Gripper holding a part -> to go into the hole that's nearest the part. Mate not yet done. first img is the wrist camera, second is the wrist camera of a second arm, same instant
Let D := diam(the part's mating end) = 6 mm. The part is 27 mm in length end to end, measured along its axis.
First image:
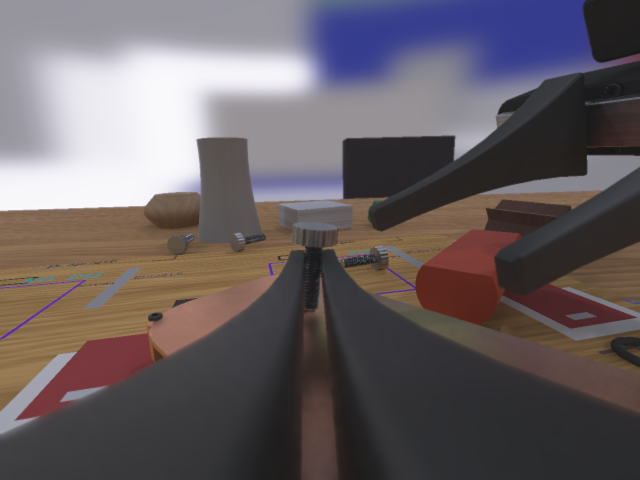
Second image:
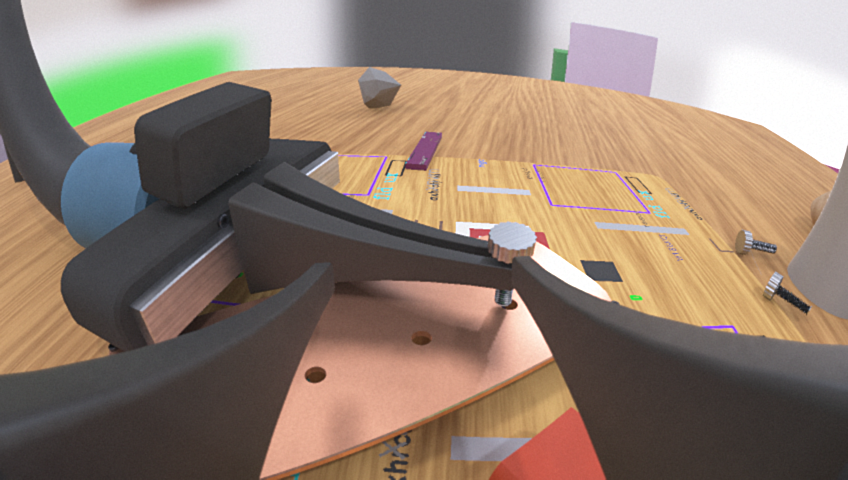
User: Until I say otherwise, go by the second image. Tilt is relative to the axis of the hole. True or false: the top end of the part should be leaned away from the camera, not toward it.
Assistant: True
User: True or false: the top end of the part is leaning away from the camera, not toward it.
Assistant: False
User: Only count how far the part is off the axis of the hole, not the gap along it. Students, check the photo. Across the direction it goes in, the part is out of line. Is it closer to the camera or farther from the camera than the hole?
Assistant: Closer
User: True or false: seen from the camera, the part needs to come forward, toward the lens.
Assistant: False
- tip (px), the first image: [309, 306]
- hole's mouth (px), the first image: [306, 309]
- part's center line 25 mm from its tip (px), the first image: [314, 232]
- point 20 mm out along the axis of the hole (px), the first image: [303, 252]
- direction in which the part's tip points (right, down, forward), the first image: [-0.07, 0.98, 0.21]
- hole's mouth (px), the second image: [508, 304]
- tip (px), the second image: [502, 300]
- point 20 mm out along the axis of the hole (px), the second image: [517, 255]
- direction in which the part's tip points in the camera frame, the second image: [0.00, 0.80, 0.59]
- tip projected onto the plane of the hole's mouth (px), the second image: [501, 305]
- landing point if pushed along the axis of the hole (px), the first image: [309, 312]
